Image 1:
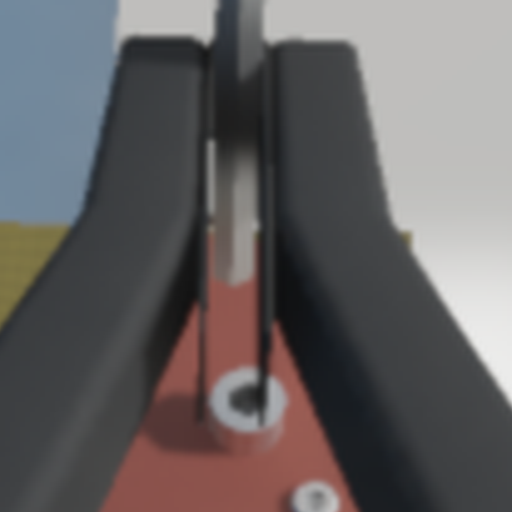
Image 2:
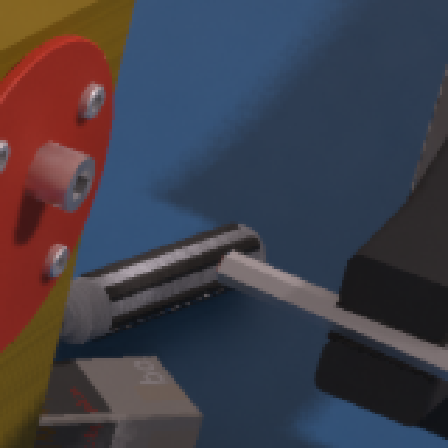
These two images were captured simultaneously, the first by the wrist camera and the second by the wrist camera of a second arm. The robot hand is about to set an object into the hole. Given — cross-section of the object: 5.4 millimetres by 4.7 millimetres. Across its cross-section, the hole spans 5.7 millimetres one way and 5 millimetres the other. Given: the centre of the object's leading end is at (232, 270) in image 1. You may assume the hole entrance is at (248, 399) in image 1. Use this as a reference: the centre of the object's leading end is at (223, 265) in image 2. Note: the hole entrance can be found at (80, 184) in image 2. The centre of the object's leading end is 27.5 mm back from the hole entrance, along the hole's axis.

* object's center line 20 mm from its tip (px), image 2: (341, 315)
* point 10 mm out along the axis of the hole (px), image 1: (250, 362)
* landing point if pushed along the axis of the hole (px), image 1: (229, 382)
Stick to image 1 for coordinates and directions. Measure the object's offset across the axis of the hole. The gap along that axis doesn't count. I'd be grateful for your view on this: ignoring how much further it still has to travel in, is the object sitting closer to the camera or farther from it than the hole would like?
farther
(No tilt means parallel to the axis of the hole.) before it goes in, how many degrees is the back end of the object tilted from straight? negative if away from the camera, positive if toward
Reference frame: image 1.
-3°
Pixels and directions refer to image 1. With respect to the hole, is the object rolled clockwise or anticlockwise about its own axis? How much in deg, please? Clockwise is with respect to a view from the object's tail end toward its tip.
Hard to tell from this view: probably between 5° clockwise and 29° anticlockwise. A closer look or another angle would help.
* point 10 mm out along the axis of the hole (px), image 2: (135, 206)
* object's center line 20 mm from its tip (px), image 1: (235, 157)
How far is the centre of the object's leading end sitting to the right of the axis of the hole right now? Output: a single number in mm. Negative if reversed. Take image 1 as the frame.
-3
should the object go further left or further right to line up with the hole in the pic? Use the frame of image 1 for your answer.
further right
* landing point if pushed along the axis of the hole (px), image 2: (70, 203)
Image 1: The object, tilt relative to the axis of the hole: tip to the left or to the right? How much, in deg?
0°
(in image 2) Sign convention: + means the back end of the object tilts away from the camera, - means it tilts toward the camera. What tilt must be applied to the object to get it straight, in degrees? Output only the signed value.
+3
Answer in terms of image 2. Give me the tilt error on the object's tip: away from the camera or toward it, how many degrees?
Away from the camera, 3°
